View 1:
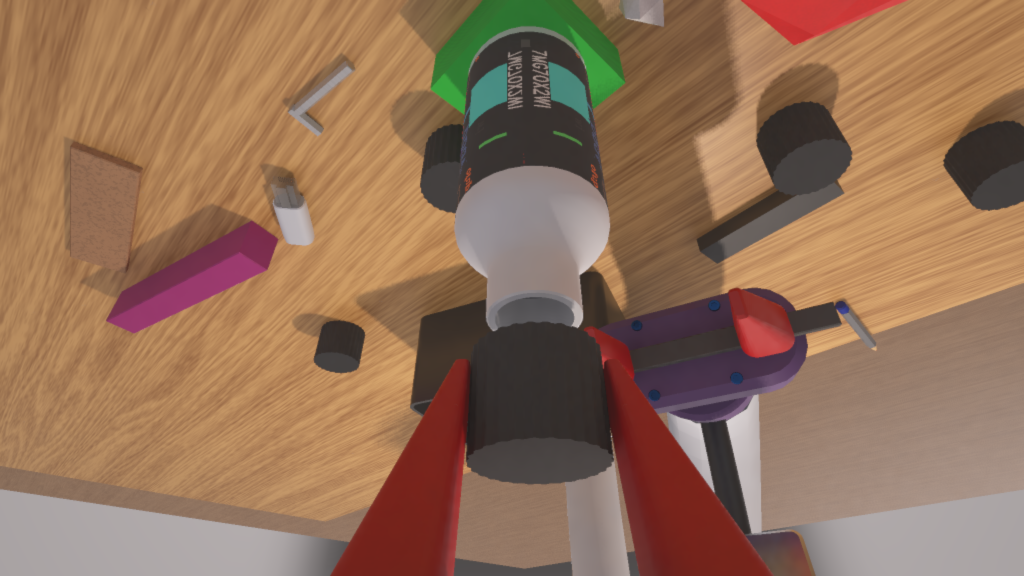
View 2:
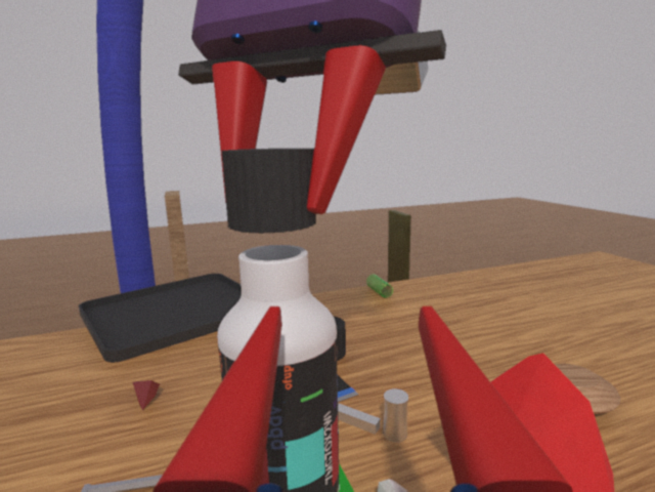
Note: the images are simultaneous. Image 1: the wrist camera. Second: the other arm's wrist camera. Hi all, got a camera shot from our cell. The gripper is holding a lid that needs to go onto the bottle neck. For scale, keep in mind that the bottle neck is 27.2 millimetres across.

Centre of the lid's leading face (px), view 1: (535, 355)
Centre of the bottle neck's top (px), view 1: (534, 319)
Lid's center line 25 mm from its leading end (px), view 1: (539, 448)
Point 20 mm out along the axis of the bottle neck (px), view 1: (536, 385)
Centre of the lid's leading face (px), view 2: (272, 223)
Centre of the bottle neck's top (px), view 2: (273, 252)
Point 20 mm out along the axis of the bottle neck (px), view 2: (270, 203)
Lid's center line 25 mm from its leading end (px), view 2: (268, 158)
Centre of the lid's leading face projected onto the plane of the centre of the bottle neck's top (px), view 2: (274, 252)
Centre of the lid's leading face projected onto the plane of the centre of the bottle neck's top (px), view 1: (534, 318)
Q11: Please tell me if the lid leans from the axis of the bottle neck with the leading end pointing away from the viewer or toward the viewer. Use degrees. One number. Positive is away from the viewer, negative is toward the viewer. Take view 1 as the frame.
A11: 0
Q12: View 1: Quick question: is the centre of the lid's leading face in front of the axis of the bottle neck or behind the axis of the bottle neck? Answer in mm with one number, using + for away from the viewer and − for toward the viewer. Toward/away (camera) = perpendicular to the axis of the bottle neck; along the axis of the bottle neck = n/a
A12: 0
